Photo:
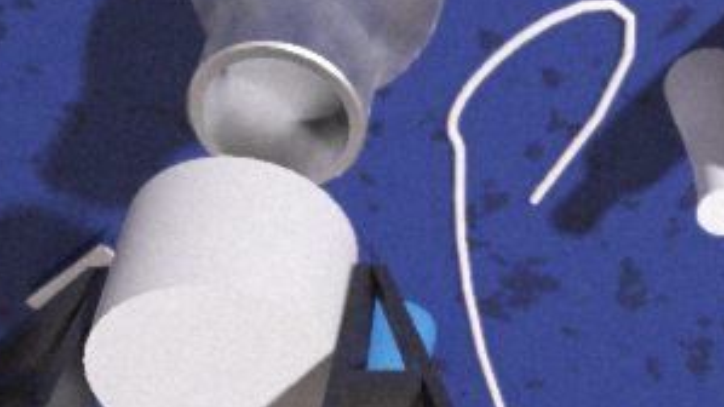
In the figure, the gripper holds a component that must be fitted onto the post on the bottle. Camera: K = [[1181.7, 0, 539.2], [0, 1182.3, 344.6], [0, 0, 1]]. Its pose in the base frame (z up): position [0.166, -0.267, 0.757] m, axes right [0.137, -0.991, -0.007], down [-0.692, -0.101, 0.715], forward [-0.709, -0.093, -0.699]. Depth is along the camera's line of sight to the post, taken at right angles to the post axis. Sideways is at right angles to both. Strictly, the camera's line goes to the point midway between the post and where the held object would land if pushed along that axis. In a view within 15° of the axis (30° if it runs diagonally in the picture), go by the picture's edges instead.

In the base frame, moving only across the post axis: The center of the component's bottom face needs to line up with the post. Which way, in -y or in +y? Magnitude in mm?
0.3 mm -y
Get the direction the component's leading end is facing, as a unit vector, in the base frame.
[0.00, 0.05, -1.00]
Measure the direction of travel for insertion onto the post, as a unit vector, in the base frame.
[0.00, 0.00, -1.00]
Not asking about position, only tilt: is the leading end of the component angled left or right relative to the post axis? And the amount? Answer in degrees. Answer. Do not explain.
3 degrees left
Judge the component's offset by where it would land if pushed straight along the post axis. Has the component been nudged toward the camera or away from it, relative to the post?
Away from it
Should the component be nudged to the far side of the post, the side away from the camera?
No
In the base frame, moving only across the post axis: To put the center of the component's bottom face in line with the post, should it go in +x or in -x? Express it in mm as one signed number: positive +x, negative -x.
2.0
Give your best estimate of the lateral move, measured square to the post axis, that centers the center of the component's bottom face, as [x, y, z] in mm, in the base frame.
[2.0, -0.3, 0.0]
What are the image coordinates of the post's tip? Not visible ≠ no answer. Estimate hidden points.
(276, 121)
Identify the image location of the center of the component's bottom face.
(243, 246)
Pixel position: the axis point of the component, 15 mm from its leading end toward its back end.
(225, 336)
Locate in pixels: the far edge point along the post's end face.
(259, 183)
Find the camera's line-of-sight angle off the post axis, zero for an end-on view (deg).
37
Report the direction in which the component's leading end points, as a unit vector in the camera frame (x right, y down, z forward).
[-0.04, -0.72, 0.70]
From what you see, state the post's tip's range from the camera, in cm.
16.2 cm
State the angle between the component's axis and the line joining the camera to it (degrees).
42
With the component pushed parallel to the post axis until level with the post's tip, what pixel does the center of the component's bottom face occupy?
(274, 133)
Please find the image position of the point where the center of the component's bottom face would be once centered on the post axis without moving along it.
(245, 234)
